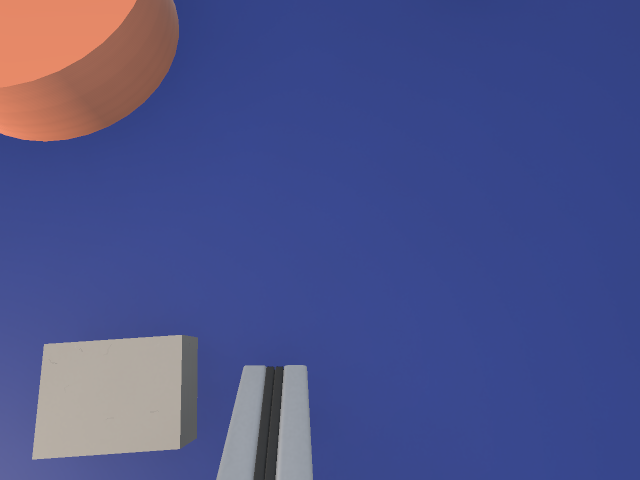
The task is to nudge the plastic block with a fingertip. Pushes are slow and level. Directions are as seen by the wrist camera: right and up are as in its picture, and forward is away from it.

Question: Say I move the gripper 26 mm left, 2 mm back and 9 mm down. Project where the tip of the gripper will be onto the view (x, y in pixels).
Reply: (156, 425)

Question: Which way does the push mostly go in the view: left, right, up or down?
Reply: left

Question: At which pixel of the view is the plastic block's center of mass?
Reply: (122, 392)

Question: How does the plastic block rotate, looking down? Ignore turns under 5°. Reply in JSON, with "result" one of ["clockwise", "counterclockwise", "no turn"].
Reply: {"result": "clockwise"}

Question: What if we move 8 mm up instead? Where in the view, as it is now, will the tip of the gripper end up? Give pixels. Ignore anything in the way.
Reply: (276, 347)

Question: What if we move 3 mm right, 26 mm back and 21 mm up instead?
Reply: (279, 311)
